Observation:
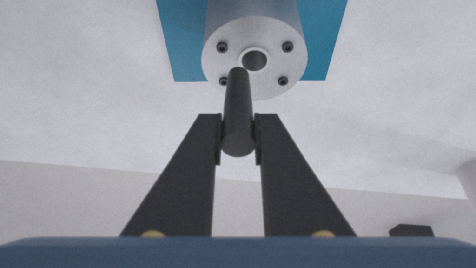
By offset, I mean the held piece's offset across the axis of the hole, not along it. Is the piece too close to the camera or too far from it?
Too close
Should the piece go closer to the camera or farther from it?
Farther
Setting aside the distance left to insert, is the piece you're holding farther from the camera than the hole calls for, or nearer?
Nearer
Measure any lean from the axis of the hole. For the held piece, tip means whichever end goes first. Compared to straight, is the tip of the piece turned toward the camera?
No
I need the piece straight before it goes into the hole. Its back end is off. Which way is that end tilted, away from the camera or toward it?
Toward the camera.
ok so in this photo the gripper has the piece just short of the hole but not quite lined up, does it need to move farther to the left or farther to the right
farther to the right
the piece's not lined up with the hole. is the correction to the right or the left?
to the right
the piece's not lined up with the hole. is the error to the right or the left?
to the left
